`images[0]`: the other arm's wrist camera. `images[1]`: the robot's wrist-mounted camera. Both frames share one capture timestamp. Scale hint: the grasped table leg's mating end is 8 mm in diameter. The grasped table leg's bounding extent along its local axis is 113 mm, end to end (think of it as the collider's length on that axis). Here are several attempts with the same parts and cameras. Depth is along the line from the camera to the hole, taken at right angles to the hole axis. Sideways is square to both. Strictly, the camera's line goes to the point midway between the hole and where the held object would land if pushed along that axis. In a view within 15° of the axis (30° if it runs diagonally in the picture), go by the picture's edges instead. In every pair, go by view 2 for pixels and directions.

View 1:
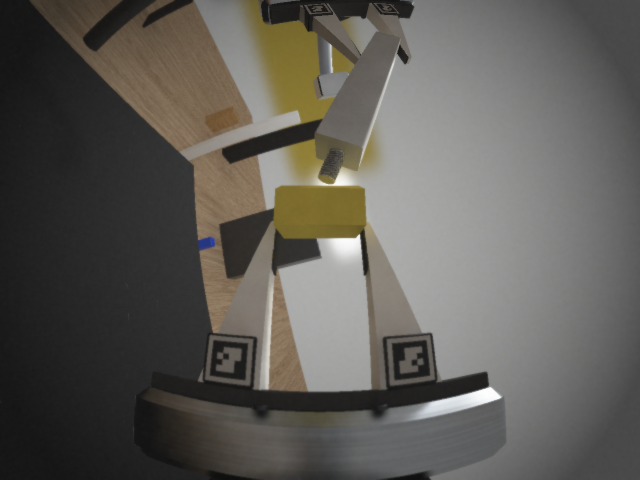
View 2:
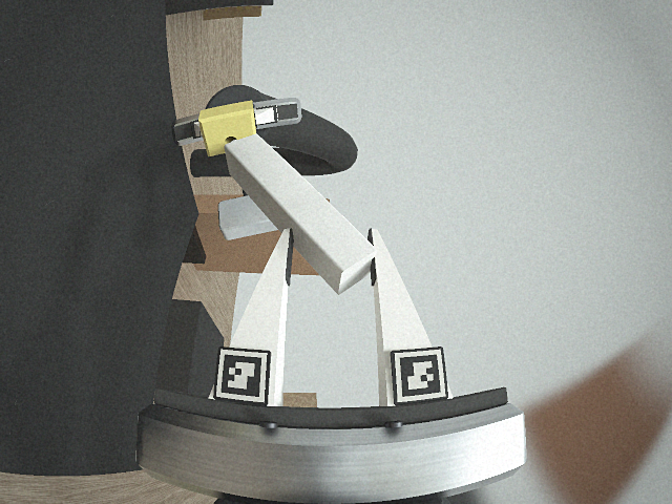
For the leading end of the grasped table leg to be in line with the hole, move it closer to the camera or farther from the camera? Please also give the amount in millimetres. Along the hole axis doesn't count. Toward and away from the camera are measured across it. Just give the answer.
0.6 mm farther
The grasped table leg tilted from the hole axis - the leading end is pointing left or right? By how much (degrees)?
21° left
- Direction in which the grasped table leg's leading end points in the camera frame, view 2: [-0.62, -0.65, 0.44]

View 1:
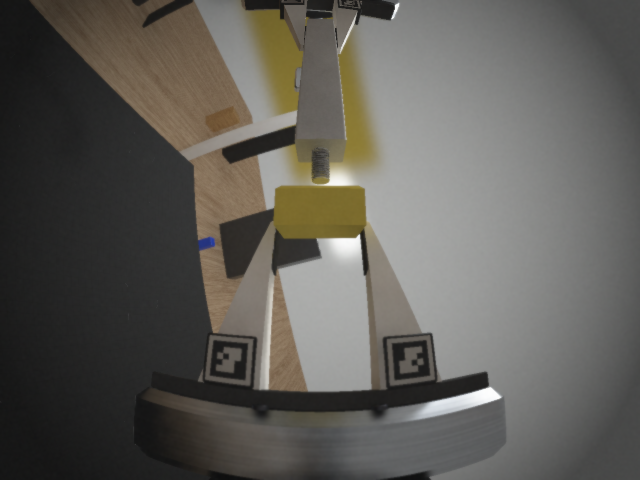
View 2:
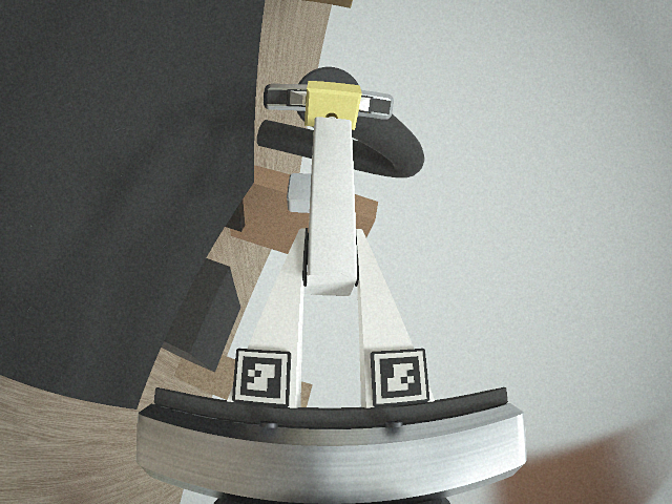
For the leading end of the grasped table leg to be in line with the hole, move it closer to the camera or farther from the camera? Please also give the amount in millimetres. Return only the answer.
0.0 mm
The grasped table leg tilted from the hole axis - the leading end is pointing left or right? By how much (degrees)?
0°
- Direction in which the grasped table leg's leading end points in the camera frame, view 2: [-0.01, -0.84, 0.54]

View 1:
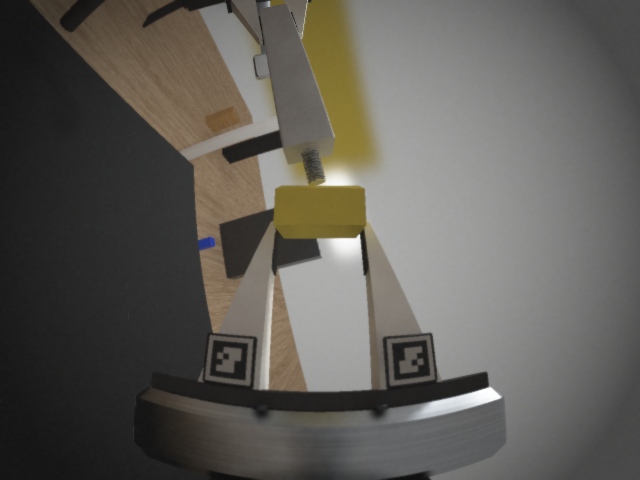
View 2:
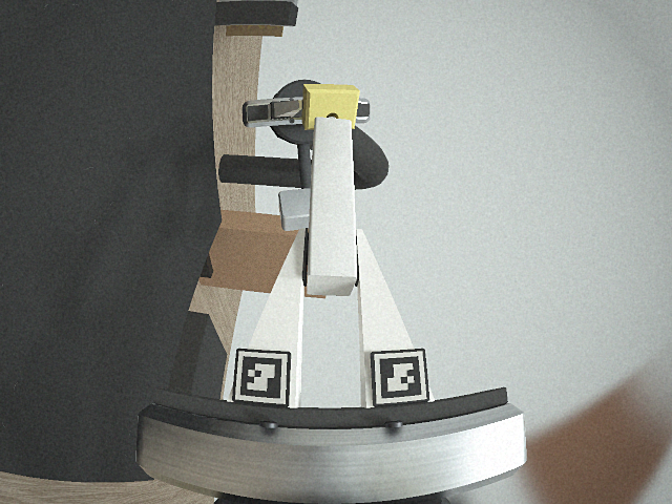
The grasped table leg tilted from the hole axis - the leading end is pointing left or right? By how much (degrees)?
15° right
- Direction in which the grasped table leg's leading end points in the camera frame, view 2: [-0.01, -0.84, 0.54]

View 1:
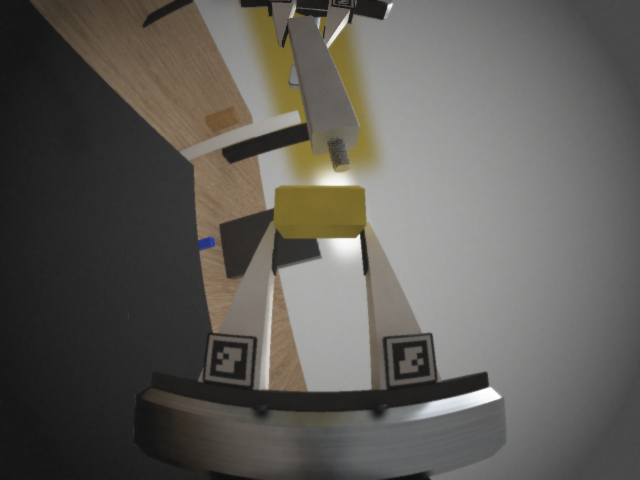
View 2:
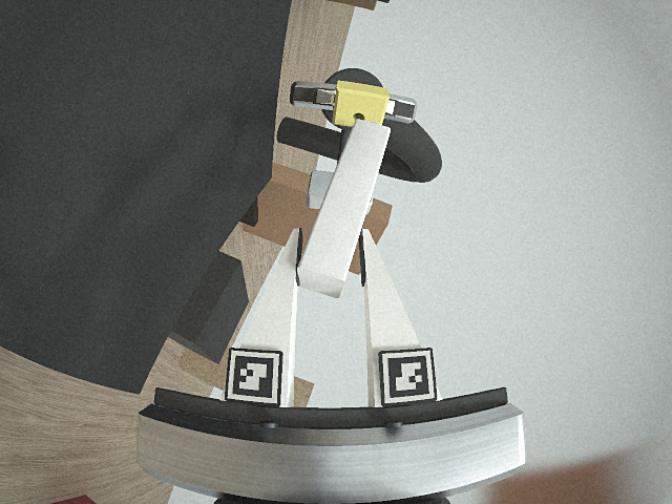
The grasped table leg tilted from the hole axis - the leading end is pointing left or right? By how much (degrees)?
11° right
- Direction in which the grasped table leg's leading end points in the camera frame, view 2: [0.27, -0.81, 0.53]

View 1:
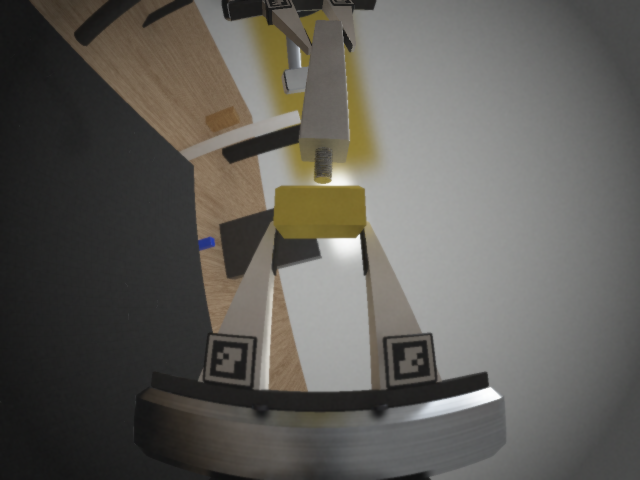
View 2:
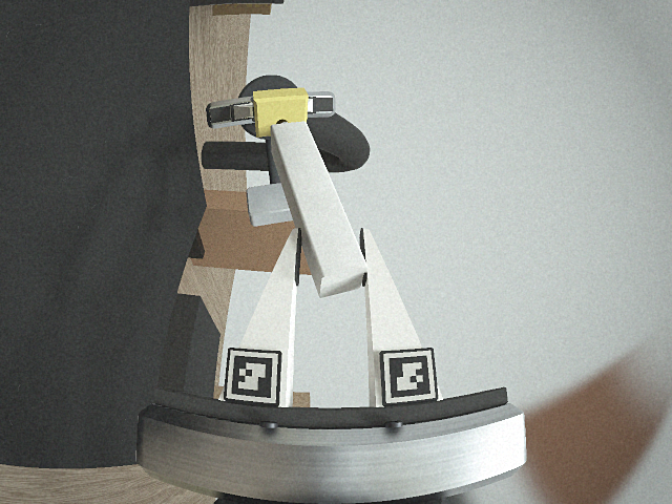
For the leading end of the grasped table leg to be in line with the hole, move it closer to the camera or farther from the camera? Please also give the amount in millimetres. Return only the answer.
0.7 mm farther
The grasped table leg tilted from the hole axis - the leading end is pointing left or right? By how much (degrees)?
2° left
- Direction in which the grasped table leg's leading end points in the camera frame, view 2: [-0.31, -0.80, 0.51]
